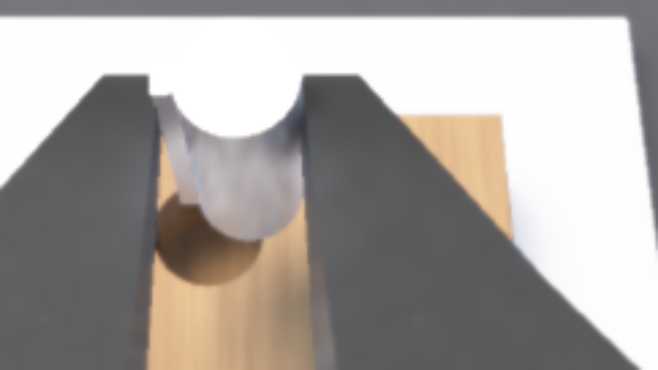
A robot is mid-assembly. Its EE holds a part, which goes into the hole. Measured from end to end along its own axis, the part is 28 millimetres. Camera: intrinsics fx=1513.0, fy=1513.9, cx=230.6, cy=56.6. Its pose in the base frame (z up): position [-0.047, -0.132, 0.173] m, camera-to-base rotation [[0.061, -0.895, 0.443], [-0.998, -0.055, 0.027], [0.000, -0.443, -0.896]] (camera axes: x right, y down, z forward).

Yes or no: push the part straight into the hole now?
No. Tilt the part's tail end 3 degrees right and 2 degrees to the far side, pivoting on its tip. Shift the part 4.4 mm left and 0.5 mm to the far side. Then slide it straight in.
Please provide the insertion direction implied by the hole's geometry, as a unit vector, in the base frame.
[0.00, 0.00, -1.00]
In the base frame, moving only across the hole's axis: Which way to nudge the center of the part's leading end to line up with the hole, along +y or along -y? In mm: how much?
+y, 4.4 mm
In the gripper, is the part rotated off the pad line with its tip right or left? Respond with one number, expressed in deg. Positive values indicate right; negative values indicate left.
3
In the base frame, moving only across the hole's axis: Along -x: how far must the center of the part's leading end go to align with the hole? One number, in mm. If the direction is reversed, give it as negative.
-0.2
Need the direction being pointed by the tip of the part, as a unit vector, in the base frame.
[0.04, -0.05, -1.00]
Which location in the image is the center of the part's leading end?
(250, 189)
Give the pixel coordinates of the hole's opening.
(208, 232)
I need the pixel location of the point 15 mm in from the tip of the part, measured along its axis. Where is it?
(243, 134)
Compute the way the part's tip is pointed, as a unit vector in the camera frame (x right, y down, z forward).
[0.06, 0.41, 0.91]
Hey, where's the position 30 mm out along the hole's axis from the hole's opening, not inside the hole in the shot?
(203, 118)
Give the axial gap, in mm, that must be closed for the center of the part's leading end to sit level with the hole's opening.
14.0 mm
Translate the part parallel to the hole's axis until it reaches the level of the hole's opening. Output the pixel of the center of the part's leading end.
(249, 237)
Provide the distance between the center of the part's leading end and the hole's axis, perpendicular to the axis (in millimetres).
4.4 mm
